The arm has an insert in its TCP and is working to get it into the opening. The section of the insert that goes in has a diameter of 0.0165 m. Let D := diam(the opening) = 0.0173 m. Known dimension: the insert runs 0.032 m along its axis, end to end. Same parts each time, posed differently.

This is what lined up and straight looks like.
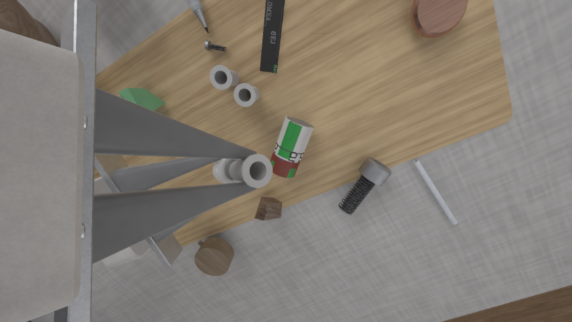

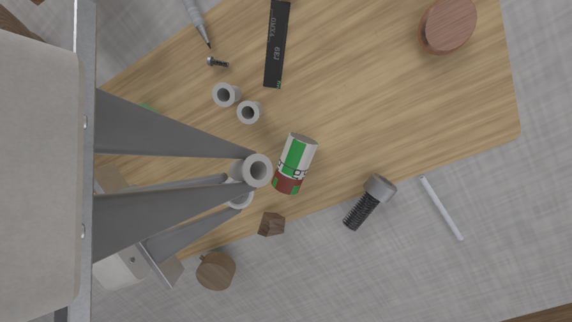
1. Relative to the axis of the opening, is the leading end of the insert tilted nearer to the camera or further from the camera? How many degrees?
Nearer, 1°
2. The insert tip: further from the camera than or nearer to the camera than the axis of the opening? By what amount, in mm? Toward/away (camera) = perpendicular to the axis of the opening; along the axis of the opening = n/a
Nearer, 4.3 mm

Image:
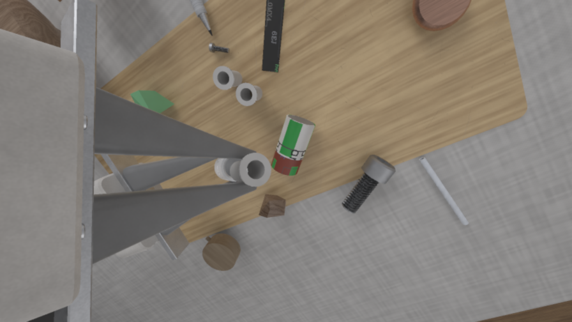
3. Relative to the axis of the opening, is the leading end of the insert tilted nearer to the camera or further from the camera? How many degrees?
0°

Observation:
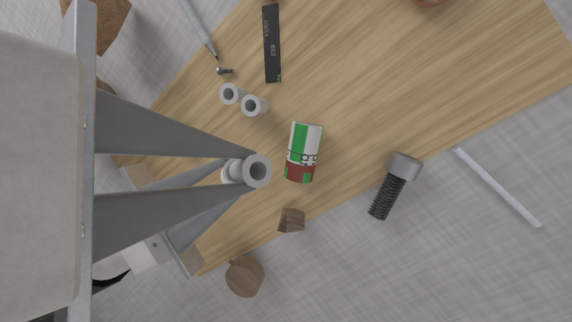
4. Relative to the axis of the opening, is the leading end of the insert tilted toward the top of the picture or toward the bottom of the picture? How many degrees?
Up, 9°
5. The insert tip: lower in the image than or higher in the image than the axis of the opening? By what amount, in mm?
Higher, 0.3 mm

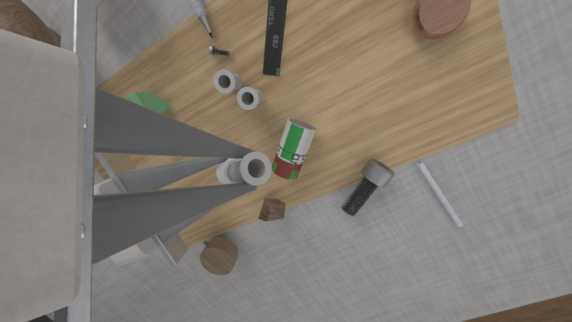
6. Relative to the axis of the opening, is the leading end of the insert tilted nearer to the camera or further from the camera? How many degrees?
Further, 1°
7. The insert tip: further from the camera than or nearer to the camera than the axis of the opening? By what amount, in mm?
Nearer, 2.5 mm
